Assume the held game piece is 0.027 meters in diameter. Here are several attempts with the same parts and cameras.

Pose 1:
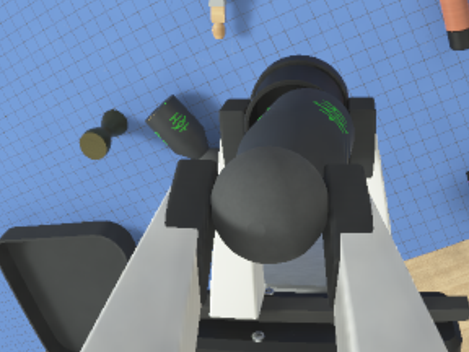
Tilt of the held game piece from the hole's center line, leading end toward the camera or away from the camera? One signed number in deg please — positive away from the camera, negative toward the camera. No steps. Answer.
+4
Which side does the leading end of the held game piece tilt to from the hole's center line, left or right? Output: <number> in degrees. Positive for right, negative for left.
+5
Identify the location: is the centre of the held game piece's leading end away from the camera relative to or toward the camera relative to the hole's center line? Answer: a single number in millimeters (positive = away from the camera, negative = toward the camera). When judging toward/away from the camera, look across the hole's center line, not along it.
-1.9
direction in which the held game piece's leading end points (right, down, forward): [0.15, -0.22, 0.96]

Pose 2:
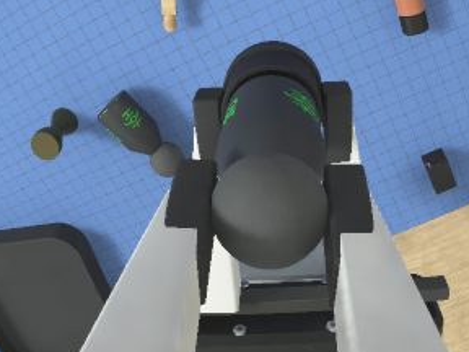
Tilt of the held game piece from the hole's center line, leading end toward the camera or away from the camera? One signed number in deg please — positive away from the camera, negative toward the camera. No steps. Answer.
0
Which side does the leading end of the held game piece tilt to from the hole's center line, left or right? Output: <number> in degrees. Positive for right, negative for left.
0
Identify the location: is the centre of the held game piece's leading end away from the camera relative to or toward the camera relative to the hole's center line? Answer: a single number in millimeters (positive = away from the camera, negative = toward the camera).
0.0
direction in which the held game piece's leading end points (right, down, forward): [-0.04, -0.32, 0.95]

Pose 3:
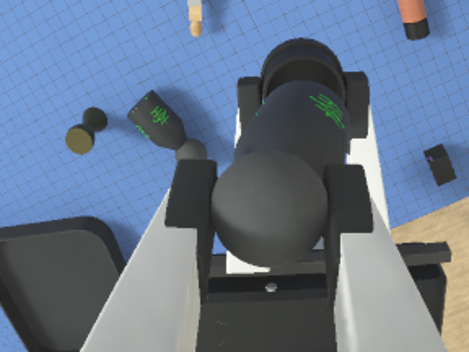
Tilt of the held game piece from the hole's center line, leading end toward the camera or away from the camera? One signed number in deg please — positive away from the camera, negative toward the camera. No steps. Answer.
+2
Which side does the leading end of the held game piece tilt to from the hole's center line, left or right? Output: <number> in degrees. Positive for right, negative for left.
+10
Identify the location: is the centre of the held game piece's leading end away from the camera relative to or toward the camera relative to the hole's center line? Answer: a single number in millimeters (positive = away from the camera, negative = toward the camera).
-4.0
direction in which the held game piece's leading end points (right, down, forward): [0.13, -0.28, 0.95]

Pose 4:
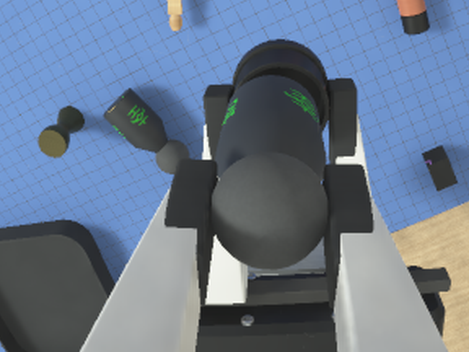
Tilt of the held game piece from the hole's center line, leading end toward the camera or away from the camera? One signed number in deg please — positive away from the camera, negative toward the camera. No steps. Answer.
0
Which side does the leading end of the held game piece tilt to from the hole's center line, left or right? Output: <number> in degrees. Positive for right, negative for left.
0
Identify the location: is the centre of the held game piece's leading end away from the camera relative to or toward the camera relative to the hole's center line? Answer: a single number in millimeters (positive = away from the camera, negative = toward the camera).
-0.9
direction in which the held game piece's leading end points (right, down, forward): [-0.04, -0.32, 0.95]

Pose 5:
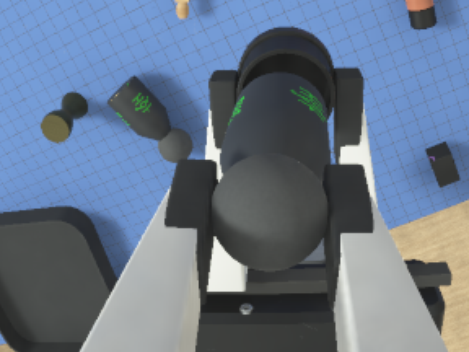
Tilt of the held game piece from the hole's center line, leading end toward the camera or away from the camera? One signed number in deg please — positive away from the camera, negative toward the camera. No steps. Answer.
-1
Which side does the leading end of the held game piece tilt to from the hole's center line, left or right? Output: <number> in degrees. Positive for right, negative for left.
+2
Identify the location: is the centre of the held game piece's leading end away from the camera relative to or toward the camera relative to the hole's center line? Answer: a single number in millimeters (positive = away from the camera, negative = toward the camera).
+2.2
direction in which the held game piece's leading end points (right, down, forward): [0.01, -0.34, 0.94]

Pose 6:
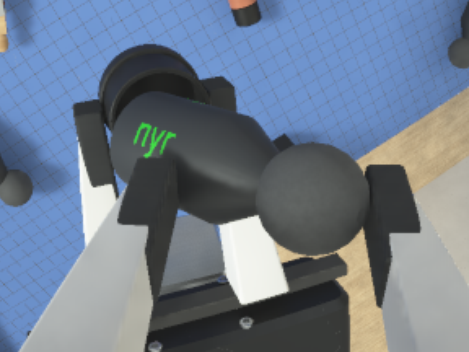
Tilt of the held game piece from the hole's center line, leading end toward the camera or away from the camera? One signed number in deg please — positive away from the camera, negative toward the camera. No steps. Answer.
-11
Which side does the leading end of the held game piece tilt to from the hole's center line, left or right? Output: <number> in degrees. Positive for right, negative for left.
-28
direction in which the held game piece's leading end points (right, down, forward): [-0.80, -0.19, 0.57]

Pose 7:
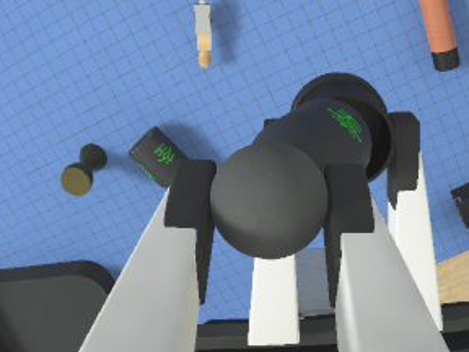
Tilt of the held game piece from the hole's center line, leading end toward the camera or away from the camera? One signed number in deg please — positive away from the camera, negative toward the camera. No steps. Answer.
+11
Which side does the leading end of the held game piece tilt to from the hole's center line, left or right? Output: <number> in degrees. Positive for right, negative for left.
+15
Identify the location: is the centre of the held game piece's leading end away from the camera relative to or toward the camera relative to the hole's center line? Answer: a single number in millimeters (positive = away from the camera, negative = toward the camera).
-3.4
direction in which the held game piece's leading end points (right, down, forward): [0.25, -0.15, 0.96]

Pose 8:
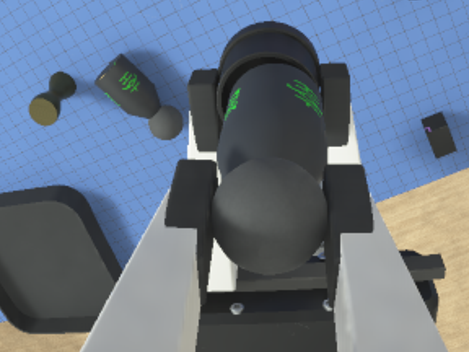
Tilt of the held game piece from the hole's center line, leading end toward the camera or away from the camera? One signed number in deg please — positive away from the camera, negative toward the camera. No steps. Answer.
0
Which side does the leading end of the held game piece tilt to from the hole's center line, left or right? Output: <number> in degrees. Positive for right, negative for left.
+1
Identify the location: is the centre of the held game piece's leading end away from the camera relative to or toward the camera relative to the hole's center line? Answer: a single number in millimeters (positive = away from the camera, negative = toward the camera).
+0.4
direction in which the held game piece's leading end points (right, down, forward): [-0.02, -0.41, 0.91]
